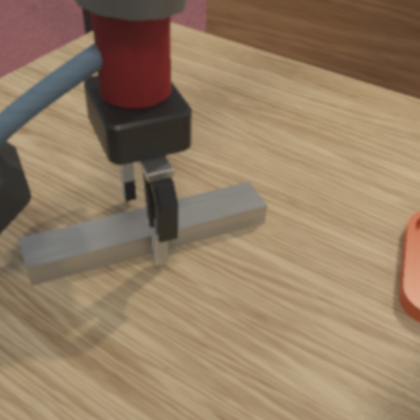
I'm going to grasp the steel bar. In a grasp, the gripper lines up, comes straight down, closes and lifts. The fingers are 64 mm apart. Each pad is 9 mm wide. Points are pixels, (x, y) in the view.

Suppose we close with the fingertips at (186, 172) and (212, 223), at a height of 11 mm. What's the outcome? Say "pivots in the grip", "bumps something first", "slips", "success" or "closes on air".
bumps something first
